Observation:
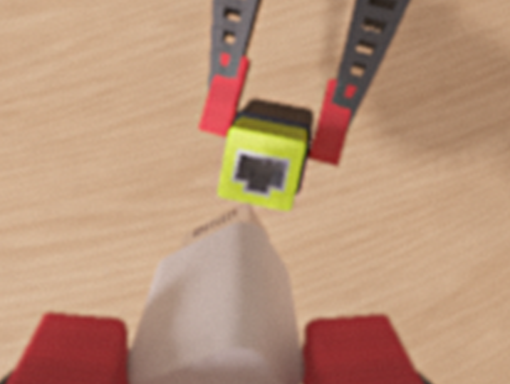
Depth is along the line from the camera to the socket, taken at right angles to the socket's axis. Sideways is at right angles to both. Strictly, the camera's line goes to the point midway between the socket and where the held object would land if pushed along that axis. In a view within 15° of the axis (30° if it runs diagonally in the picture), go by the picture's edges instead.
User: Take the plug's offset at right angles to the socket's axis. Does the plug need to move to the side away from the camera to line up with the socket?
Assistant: Yes
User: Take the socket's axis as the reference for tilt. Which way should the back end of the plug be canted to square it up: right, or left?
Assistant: It should be canted left.
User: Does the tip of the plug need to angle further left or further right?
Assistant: Further right
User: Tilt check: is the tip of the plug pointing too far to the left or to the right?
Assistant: left
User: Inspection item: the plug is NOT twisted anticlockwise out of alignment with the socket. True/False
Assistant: False
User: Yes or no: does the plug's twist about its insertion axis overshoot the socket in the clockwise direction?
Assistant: No
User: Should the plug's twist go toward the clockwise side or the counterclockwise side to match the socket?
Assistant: clockwise
